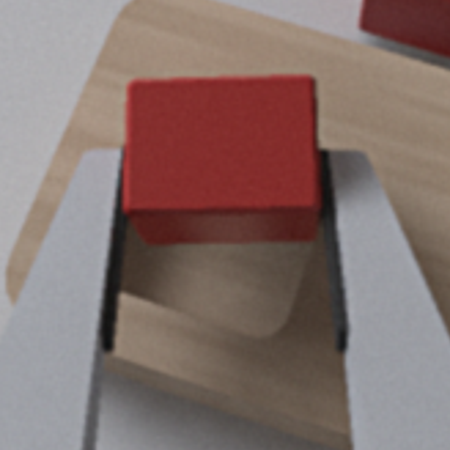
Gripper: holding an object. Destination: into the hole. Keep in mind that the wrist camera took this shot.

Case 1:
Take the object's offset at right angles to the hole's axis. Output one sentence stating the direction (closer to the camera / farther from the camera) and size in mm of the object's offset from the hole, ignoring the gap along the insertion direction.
The object is 7 mm farther from the camera.

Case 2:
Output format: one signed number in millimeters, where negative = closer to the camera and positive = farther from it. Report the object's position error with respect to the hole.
7

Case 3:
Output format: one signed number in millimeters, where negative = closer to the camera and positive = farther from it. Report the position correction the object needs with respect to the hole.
-7

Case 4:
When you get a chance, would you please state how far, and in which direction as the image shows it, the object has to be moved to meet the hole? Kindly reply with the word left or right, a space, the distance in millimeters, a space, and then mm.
left 5 mm

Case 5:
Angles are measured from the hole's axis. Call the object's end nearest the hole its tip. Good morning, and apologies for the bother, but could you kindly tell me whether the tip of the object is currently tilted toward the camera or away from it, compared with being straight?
Away

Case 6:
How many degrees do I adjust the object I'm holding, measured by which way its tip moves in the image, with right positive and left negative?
-3°

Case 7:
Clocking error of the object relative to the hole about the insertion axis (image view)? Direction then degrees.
CCW 19 deg

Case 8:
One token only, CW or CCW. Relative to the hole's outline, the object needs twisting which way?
CW

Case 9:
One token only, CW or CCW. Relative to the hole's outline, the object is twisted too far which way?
CCW
